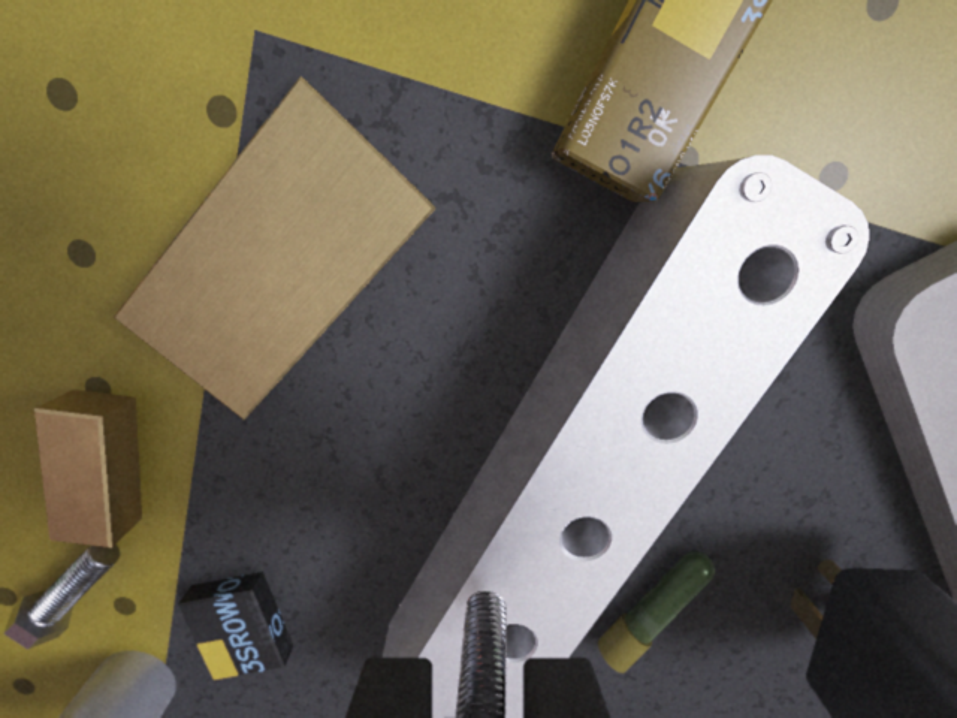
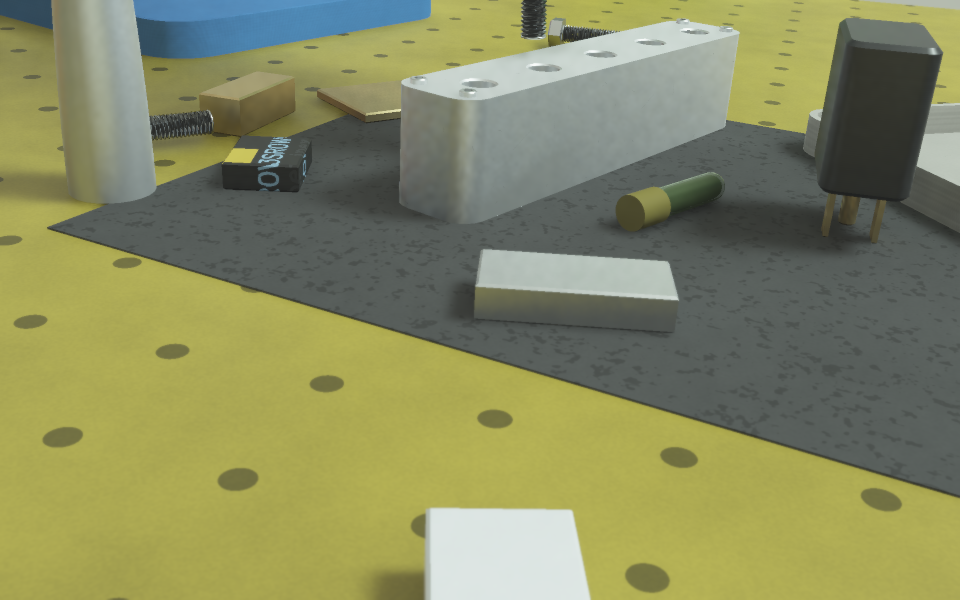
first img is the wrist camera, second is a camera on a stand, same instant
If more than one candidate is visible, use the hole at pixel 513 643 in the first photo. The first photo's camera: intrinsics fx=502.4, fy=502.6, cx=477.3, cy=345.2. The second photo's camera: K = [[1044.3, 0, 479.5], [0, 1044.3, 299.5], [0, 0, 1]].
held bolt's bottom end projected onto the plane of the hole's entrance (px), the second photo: [532, 55]
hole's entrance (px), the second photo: [543, 67]
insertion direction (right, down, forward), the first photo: [0.00, -0.28, 0.96]
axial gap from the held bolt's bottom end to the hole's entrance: 5 mm
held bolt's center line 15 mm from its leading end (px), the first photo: [482, 676]
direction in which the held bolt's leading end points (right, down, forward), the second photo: [0.00, 0.91, 0.42]
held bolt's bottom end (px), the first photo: [485, 606]
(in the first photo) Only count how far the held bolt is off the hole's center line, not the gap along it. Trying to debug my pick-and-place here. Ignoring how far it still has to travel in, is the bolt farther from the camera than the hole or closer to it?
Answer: Closer
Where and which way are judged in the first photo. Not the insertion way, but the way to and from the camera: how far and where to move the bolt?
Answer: 15 mm farther from the camera
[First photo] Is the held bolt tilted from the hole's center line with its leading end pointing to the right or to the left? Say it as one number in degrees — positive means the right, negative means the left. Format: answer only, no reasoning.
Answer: 3
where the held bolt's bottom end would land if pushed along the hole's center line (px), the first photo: [485, 585]
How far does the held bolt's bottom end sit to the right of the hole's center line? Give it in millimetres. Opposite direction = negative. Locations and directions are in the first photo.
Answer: -5
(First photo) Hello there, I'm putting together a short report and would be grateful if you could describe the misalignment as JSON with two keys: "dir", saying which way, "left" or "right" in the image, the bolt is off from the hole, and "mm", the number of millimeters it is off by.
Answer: {"dir": "left", "mm": 5}
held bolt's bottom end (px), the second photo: [533, 37]
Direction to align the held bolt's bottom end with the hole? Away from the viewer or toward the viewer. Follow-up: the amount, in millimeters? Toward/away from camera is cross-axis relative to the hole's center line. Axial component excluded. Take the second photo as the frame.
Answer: toward, 16 mm
